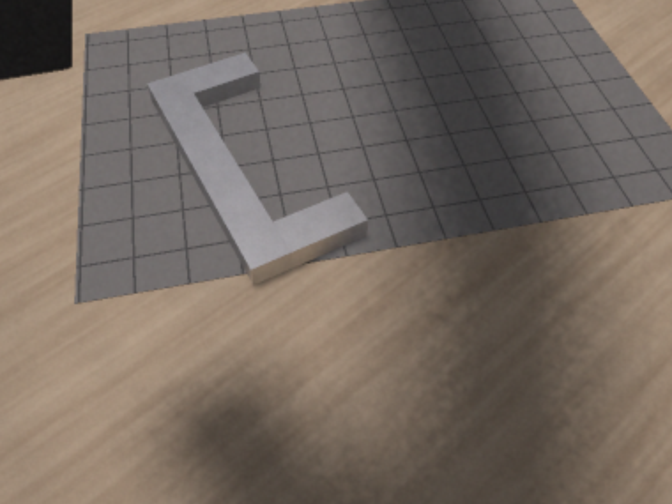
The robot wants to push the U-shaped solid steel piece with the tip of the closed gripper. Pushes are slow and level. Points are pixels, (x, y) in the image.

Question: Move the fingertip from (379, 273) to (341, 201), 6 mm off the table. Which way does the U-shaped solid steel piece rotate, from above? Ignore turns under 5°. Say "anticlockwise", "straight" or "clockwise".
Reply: anticlockwise
